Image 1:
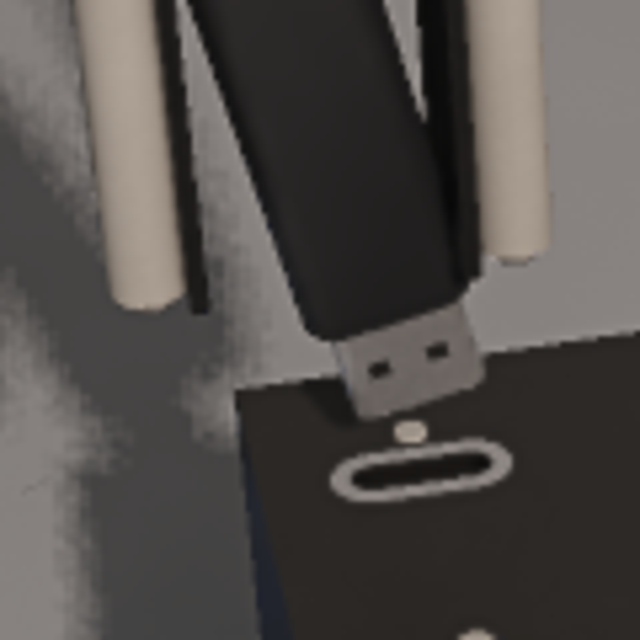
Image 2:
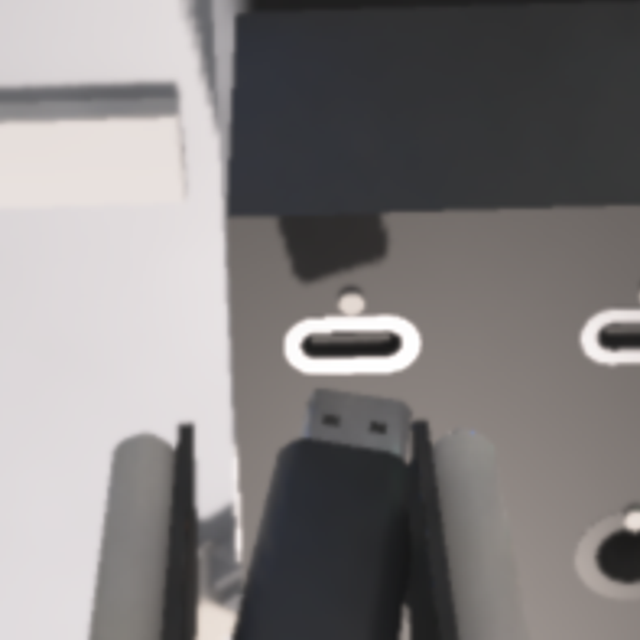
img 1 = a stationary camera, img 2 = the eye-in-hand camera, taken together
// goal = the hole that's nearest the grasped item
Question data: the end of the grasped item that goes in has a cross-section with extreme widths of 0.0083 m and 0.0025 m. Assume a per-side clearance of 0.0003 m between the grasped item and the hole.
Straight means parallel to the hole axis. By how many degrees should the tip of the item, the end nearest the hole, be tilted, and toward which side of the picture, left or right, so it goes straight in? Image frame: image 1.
12° to the left
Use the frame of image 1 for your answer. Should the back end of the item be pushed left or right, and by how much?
Right, 12°
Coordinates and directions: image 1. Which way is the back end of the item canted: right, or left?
It's canted left.
